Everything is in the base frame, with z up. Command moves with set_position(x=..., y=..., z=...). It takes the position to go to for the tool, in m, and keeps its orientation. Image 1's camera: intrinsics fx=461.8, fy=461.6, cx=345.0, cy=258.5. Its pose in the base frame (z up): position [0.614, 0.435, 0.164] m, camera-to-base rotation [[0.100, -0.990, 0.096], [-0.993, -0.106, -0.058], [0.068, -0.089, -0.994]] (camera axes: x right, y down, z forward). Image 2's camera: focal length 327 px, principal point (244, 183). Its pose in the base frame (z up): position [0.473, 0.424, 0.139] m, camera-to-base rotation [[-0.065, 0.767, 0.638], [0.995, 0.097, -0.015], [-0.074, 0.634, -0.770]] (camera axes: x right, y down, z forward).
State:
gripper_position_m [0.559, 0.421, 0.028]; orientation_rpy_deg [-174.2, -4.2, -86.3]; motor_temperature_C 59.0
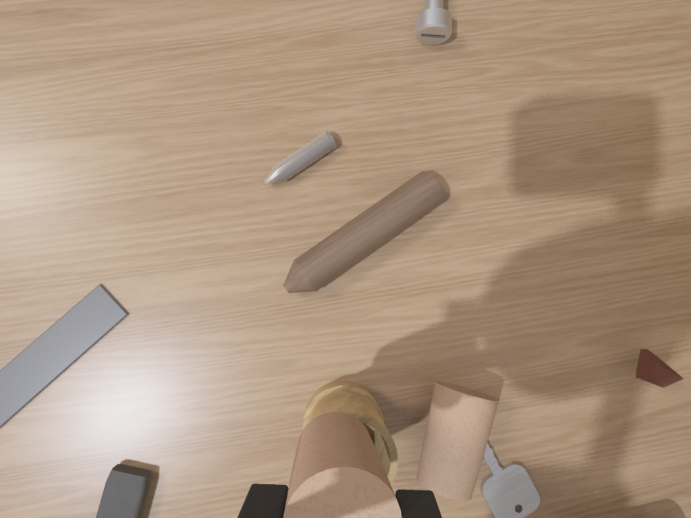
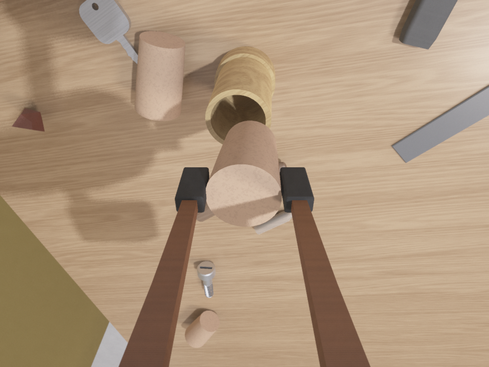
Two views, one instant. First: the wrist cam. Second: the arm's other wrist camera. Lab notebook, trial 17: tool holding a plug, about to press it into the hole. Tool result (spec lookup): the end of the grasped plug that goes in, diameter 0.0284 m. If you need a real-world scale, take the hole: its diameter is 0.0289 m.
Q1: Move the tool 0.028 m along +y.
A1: set_position(x=0.559, y=0.449, z=0.028)
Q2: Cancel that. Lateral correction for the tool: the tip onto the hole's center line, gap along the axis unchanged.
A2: set_position(x=0.552, y=0.413, z=0.028)
